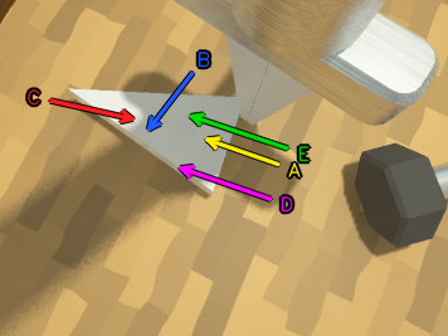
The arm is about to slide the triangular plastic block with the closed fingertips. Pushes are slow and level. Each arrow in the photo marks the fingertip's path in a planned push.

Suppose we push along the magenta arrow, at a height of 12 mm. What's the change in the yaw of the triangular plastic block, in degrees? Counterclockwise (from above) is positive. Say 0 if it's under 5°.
-23

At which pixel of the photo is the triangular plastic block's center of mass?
(175, 129)

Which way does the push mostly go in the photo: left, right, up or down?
left
